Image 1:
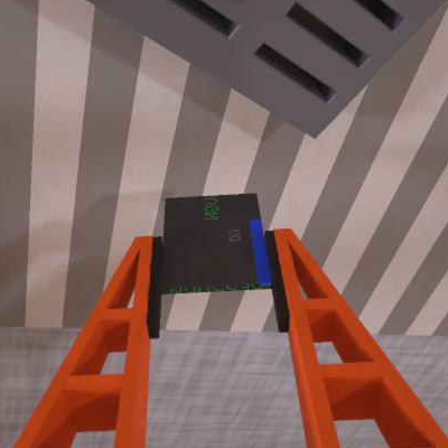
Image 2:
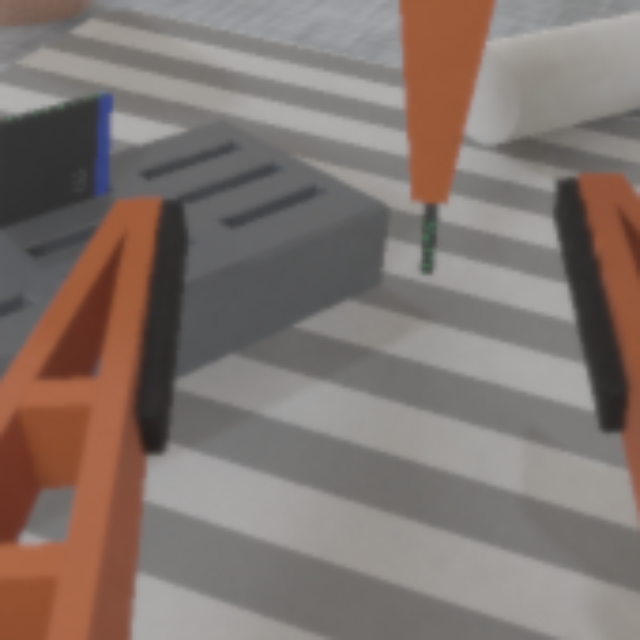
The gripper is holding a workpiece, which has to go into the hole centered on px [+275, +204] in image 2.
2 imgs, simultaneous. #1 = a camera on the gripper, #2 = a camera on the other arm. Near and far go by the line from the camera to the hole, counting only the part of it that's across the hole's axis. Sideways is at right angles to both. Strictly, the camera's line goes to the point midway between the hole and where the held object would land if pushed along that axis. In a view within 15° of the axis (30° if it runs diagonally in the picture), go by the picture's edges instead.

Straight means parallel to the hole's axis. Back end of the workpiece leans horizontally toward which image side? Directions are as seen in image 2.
Left
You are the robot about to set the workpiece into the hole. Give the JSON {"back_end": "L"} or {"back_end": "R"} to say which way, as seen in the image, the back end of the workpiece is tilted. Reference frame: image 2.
{"back_end": "L"}
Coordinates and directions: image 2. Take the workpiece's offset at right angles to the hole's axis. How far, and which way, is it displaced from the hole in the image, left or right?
27.2 mm right
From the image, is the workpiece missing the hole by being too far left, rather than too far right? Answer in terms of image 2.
No
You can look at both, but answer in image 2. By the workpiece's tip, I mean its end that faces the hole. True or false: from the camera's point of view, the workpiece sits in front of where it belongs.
True
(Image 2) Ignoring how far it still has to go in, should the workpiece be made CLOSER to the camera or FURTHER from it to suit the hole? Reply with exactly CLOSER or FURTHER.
FURTHER
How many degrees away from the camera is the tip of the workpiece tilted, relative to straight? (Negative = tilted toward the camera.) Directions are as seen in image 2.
7°
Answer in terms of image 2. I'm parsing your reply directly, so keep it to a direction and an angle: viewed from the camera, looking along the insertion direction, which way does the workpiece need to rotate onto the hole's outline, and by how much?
clockwise 39°
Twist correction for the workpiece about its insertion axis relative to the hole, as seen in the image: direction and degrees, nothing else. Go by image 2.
clockwise 39°
